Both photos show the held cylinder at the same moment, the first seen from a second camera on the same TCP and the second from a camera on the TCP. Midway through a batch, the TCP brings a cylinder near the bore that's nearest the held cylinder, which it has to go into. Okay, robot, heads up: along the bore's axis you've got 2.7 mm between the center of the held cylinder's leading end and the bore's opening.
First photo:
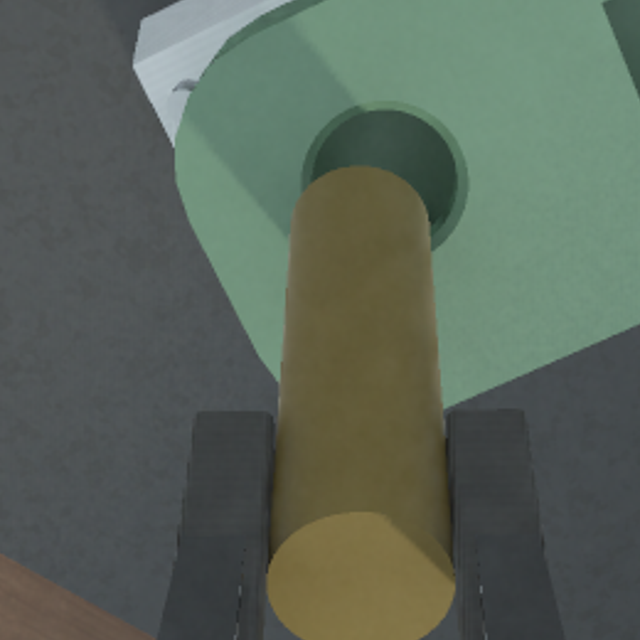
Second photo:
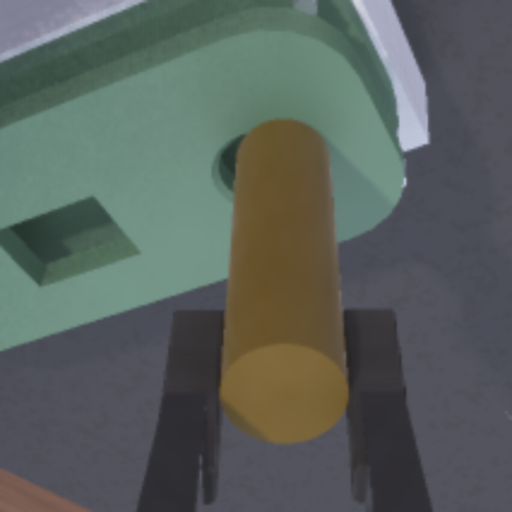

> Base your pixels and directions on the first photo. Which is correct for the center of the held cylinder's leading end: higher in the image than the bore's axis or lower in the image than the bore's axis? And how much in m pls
lower, 0.0058 m
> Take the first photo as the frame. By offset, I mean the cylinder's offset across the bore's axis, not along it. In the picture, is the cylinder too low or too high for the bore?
It's too low in the picture.
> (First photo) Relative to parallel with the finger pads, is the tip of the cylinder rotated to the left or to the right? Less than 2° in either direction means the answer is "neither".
neither
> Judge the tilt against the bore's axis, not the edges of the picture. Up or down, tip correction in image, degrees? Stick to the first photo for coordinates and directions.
Down 15.0°
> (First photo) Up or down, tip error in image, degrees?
Up 15.0°
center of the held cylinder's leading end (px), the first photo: (359, 228)
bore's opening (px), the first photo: (384, 185)
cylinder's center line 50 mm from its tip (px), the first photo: (360, 430)
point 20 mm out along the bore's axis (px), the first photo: (386, 217)
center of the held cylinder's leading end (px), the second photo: (283, 162)
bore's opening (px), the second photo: (266, 173)
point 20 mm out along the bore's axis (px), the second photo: (266, 239)
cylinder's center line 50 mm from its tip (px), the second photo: (283, 293)
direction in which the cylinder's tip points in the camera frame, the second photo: [0.00, -0.60, 0.80]
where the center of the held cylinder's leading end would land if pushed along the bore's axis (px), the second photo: (283, 153)
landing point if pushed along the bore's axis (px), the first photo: (359, 224)
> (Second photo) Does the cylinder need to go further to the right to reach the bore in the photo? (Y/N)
N
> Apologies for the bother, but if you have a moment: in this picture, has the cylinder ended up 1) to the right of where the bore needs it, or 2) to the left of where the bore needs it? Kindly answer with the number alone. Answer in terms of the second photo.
1
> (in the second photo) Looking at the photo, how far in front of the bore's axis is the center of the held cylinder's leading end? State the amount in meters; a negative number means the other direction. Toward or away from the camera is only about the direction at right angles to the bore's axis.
0.0058
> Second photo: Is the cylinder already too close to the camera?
Yes
